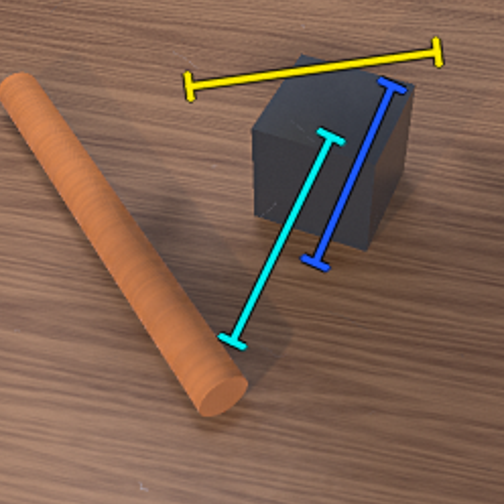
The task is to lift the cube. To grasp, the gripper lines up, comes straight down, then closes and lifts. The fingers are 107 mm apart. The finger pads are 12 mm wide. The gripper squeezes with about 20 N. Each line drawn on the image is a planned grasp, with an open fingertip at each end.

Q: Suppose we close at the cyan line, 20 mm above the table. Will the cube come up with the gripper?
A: No.
